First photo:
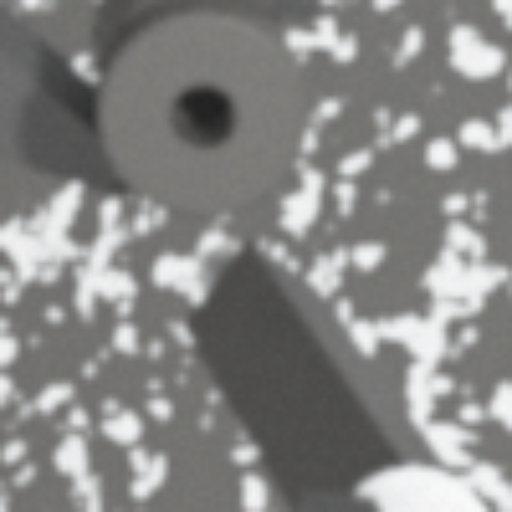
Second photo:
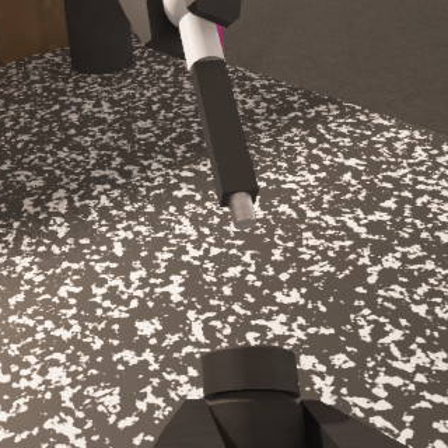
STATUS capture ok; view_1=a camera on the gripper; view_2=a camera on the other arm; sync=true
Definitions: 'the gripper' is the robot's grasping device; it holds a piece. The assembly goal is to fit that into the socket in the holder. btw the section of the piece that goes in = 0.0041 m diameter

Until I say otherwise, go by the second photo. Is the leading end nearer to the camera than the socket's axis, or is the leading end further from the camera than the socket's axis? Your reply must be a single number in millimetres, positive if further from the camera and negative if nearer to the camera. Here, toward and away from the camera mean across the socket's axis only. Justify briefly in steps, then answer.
The second photo: leading end at (245, 224), socket at (247, 354)
The first photo: leading end at (228, 273), socket at (203, 117)
Let g be the gap along the axis, d the offset away from the second photo's camera, and s the offset to the right in the second photo
s ≈ 1.8 mm
In the second photo it looks 21.7 mm out along the axis: 0.98 g - 0.2 d = 21.7
In the first photo it looks 9.2 mm out along the axis: 0.28 g + 0.81 d + 0.52 s = 9.2
Solving: g = 22.6 mm, d = 2.4 mm
So: +2.4

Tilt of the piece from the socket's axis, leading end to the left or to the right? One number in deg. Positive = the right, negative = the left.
+7

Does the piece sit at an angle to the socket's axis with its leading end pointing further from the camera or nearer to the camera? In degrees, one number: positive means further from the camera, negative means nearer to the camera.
-7
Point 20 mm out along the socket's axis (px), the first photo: (220, 211)
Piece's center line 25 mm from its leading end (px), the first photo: (342, 446)
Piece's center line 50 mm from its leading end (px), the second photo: (195, 20)
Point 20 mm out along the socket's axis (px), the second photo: (235, 234)
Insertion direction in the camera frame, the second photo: [-0.01, 0.89, -0.45]
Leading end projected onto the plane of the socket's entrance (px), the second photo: (259, 357)
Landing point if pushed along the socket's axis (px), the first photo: (207, 159)

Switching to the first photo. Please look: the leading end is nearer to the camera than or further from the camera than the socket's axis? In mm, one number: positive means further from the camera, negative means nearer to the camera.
+2.9

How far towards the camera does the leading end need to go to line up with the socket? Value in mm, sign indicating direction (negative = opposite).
+2.9

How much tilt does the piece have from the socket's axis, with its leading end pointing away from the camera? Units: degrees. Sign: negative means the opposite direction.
-2
